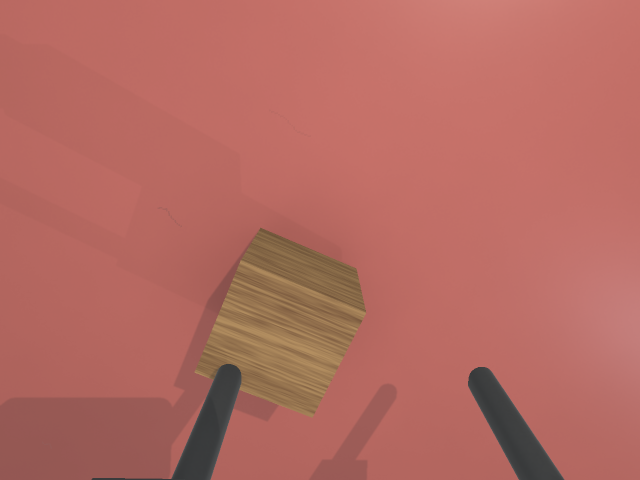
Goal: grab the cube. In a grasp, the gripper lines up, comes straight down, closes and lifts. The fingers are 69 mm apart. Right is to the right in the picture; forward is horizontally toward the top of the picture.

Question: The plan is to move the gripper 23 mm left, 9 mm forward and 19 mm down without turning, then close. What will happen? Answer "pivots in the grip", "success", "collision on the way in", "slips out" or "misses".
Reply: success

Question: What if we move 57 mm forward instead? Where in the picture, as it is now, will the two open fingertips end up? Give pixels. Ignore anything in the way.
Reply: (231, 190) and (486, 192)

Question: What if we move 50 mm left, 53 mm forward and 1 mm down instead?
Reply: (52, 204) and (301, 206)
